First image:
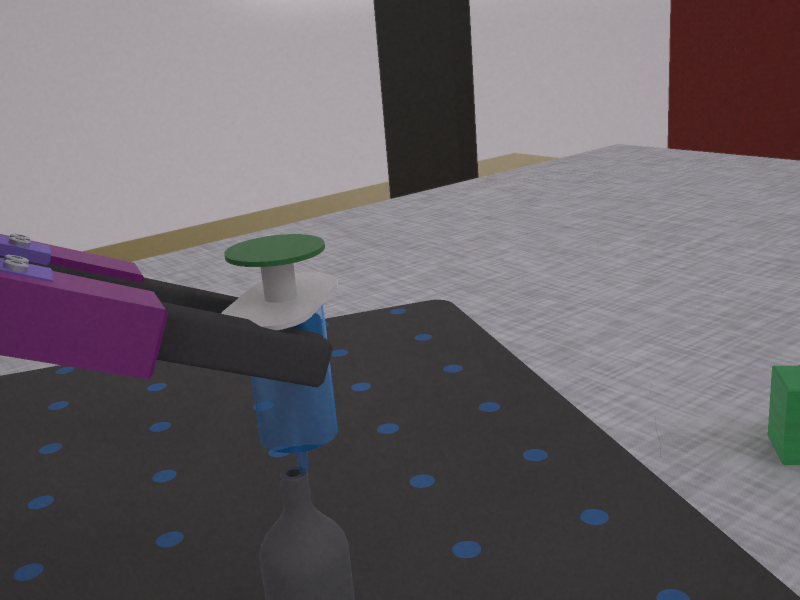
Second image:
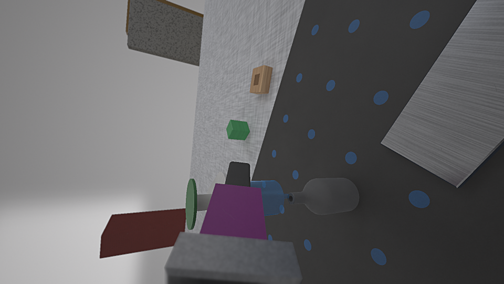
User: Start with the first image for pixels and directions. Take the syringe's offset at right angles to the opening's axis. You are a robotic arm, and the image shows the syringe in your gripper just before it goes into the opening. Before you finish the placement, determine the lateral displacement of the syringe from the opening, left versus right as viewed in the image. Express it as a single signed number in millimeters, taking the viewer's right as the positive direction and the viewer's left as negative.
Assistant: +3.3 mm
